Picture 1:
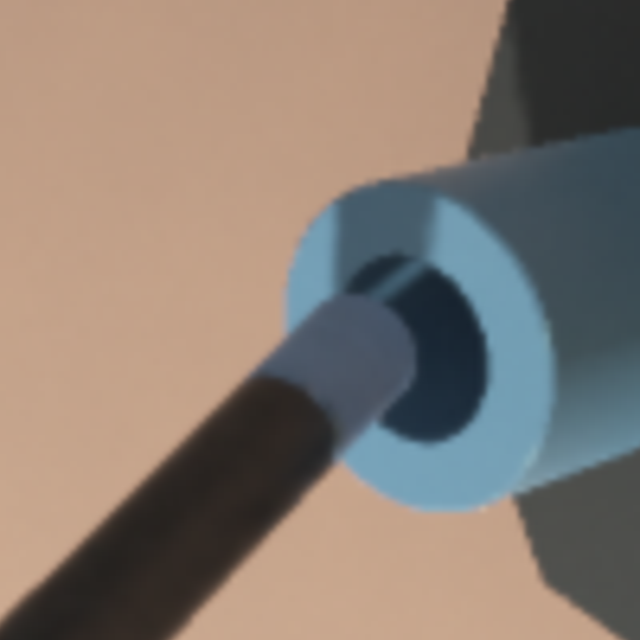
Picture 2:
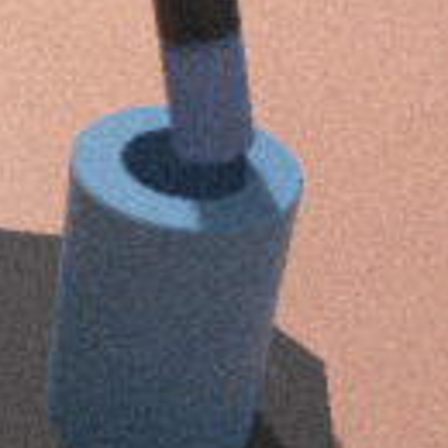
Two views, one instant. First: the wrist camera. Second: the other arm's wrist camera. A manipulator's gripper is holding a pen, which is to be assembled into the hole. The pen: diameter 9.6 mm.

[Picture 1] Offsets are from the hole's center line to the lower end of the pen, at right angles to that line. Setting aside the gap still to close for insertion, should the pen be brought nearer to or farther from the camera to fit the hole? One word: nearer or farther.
nearer
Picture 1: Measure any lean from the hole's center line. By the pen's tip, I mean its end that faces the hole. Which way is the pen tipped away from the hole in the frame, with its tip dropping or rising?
rising
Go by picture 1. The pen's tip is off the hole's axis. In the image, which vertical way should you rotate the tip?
Down
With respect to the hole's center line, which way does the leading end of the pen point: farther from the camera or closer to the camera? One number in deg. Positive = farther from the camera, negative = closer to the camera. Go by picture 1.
+4
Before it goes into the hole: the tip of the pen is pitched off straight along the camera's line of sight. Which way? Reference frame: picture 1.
Away from the lens
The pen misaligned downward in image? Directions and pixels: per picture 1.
No
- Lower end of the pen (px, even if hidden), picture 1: (369, 339)
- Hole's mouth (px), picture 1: (410, 349)
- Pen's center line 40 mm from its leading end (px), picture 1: (111, 606)
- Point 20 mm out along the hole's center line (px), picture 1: (246, 400)
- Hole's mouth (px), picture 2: (186, 162)
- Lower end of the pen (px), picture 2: (215, 153)
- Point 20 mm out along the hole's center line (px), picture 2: (211, 9)
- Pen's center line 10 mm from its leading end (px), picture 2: (204, 72)
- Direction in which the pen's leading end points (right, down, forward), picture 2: [0.15, 0.92, 0.36]
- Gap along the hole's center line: 1 mm
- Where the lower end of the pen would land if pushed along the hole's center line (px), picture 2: (213, 163)
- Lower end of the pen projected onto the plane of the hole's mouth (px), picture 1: (379, 336)
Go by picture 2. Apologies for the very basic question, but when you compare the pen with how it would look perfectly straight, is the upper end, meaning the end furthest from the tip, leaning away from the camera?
Yes
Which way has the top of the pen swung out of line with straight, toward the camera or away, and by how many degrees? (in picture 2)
Away from the camera, 10°
